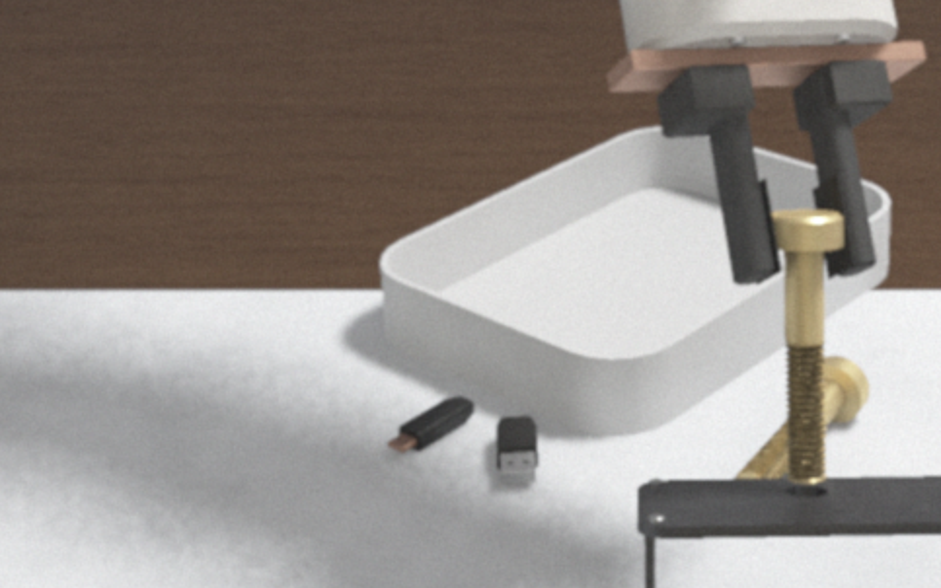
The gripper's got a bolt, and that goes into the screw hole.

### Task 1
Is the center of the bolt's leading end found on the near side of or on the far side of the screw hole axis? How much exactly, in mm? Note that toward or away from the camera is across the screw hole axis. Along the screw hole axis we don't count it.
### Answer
0.0 mm

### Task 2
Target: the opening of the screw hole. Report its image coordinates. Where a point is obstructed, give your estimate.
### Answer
[806, 491]

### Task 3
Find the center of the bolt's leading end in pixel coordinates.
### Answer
[806, 478]

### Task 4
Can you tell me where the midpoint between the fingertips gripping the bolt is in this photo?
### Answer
[805, 275]

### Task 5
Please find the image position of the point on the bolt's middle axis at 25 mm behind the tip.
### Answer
[805, 392]

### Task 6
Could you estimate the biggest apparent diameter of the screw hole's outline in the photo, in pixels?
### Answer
43

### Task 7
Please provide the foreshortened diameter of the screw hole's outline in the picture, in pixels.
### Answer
12

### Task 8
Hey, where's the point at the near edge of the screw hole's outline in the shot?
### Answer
[806, 497]

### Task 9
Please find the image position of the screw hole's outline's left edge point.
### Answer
[785, 491]

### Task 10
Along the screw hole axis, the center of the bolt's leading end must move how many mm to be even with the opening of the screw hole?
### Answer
3.8 mm

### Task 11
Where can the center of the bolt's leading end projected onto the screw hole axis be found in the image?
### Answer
[806, 478]

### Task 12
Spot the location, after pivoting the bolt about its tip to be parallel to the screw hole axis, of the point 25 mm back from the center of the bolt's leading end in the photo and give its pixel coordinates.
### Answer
[805, 392]

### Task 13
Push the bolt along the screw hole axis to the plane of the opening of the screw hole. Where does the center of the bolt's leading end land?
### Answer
[806, 491]

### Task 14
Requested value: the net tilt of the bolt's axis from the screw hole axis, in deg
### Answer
0
